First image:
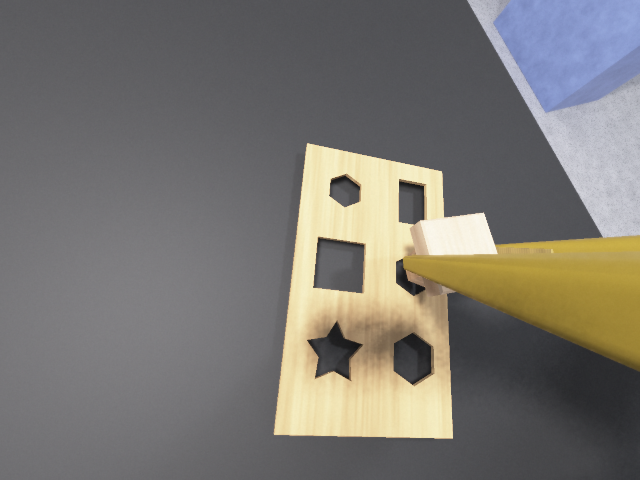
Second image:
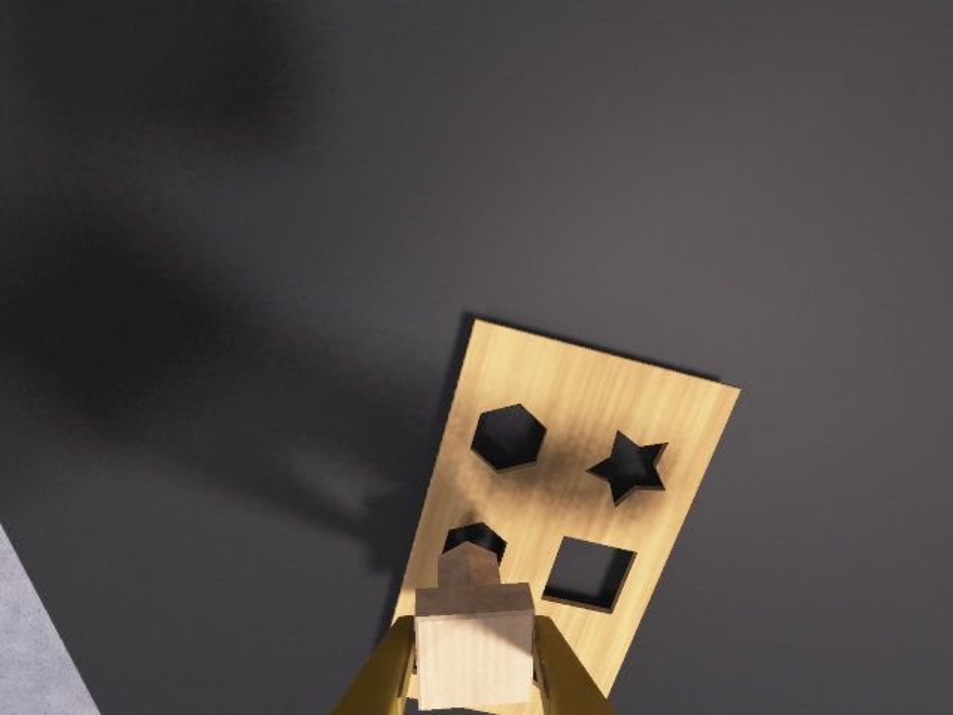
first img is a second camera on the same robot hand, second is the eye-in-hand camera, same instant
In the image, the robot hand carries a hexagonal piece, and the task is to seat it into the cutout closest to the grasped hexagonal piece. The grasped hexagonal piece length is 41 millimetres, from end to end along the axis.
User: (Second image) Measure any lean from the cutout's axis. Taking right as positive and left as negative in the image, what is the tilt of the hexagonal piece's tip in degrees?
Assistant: -3°
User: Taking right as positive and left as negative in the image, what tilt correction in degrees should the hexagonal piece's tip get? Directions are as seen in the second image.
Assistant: 3°
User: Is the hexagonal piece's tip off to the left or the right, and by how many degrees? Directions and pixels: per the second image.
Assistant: The left, 3°
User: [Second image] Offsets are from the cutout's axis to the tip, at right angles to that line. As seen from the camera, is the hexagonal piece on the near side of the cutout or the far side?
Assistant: far
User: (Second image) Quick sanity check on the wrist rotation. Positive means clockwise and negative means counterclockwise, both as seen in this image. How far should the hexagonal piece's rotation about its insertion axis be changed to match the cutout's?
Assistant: 15°
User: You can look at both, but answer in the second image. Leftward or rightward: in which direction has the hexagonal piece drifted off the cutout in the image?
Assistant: Leftward
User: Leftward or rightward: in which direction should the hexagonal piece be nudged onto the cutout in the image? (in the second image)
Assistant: Rightward
